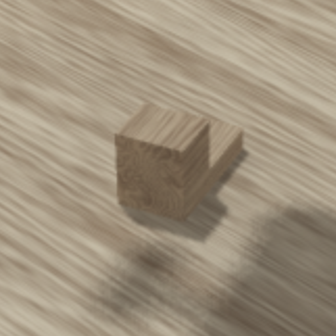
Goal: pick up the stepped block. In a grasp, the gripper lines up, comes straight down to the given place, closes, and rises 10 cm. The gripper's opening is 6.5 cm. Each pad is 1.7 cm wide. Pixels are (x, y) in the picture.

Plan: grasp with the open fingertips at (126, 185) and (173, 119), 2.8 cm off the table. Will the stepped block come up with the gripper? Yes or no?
Yes
